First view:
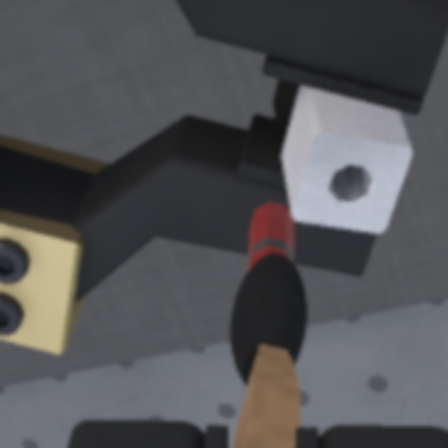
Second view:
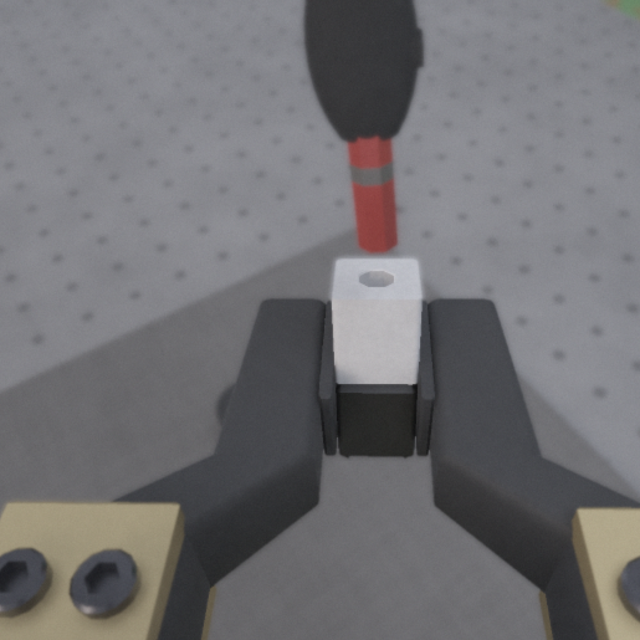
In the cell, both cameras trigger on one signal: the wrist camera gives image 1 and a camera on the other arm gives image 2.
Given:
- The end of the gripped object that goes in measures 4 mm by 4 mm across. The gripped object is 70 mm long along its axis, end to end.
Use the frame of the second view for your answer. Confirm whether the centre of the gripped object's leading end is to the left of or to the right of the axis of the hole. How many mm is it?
0.2 mm right
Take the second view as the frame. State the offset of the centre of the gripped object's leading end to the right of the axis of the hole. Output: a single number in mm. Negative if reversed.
0.2
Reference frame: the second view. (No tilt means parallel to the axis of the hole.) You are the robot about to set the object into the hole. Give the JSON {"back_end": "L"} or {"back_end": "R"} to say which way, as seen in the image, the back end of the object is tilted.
{"back_end": "L"}
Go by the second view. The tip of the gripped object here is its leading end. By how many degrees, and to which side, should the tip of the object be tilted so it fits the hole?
4° to the left
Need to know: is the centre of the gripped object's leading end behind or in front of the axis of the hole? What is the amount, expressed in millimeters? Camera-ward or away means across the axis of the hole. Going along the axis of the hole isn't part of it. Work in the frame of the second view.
9.3 mm in front
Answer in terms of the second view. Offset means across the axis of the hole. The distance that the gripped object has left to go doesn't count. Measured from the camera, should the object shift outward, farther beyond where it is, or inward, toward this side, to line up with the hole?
Outward
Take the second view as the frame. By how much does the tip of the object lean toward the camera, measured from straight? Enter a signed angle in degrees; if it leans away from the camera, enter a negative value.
-7°
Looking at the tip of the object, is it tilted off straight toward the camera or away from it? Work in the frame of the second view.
Away
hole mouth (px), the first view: (351, 184)
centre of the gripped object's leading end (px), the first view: (272, 220)
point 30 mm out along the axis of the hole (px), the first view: (394, 366)
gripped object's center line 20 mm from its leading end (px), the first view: (268, 328)
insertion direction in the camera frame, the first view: [-0.04, -0.71, 0.70]
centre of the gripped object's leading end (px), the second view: (378, 242)
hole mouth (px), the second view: (376, 277)
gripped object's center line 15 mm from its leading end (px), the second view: (365, 93)
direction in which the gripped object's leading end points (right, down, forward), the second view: [0.10, 0.76, 0.65]
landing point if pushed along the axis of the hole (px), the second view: (378, 317)
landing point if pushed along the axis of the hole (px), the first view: (265, 172)
